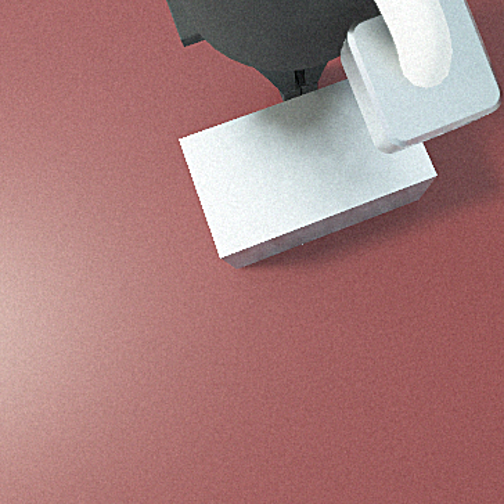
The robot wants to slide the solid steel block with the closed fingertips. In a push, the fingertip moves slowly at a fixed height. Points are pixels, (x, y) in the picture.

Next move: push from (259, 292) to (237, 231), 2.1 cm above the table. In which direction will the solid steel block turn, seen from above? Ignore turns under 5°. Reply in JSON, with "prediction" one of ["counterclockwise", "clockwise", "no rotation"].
{"prediction": "clockwise"}
